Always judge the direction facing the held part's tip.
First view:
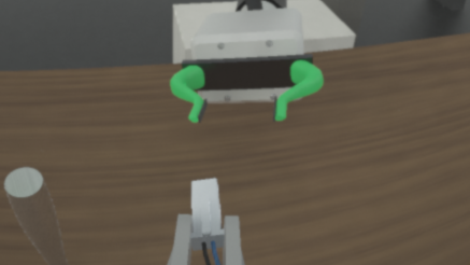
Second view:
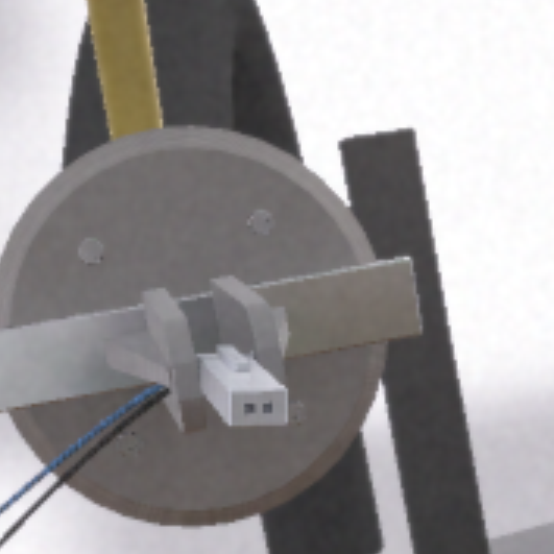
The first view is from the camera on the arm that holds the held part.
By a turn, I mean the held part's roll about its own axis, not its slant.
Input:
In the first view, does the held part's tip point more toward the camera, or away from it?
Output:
away
